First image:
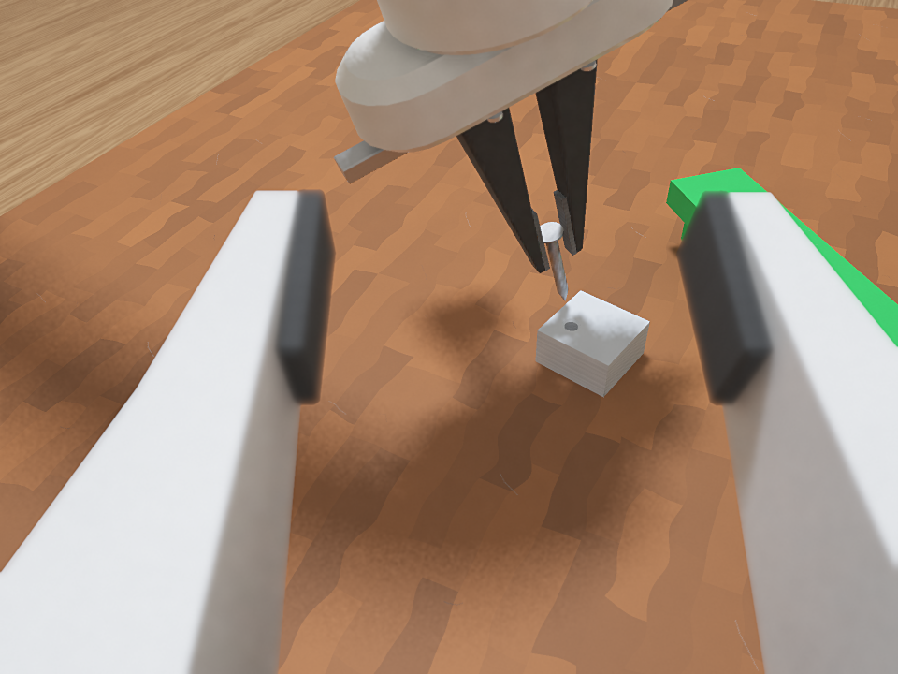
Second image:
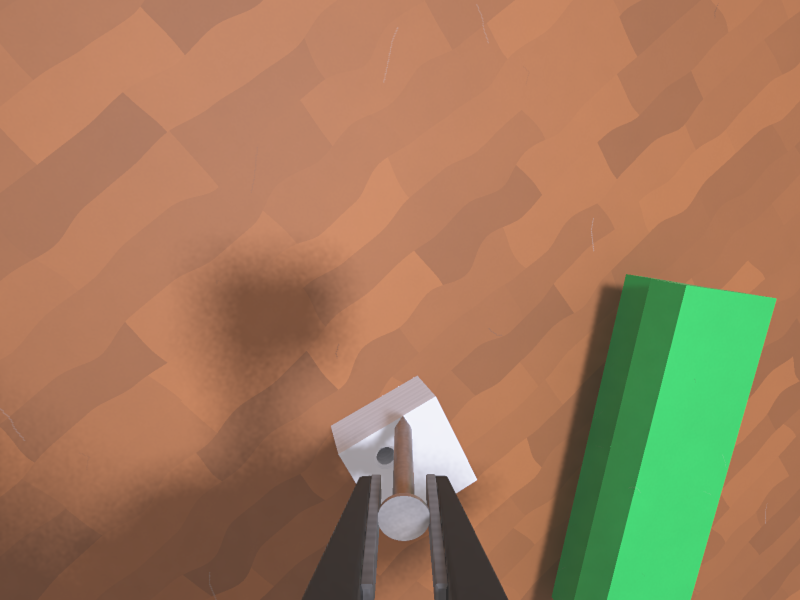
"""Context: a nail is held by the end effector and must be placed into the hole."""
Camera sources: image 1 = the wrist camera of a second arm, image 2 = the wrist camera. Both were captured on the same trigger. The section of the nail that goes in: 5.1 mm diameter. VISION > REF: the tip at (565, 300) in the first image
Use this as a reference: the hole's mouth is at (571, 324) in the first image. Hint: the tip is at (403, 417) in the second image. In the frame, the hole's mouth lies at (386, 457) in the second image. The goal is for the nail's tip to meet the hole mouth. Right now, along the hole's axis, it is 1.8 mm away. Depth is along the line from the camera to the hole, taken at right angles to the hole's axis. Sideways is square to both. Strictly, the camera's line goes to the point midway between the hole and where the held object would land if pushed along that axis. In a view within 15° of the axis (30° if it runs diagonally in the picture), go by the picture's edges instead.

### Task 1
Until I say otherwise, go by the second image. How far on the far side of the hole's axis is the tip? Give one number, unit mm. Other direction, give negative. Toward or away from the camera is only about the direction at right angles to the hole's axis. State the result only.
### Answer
-10.5
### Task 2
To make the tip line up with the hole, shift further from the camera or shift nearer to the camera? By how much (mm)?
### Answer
Further, 10.5 mm
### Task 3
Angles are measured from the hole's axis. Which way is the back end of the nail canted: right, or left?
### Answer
It's canted left.
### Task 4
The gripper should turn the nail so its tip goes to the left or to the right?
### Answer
So the tip goes to the left.
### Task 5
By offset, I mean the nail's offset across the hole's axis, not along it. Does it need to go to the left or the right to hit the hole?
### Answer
left
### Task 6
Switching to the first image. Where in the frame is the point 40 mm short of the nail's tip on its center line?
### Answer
(551, 238)
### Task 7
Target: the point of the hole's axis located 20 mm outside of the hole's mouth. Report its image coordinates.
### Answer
(575, 289)
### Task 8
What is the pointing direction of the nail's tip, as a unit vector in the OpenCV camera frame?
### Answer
[0.27, 0.60, 0.75]
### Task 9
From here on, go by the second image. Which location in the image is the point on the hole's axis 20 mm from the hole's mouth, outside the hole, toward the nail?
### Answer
(404, 495)
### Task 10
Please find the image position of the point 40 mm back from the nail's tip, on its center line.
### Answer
(403, 505)
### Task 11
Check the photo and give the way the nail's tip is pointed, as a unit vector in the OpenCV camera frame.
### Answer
[0.00, -0.24, 0.97]
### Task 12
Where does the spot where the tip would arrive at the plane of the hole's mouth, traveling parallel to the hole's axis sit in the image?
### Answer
(401, 414)
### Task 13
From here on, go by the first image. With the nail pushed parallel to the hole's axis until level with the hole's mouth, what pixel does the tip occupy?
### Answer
(564, 303)
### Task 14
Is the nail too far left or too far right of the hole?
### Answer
left
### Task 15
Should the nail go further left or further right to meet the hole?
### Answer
right
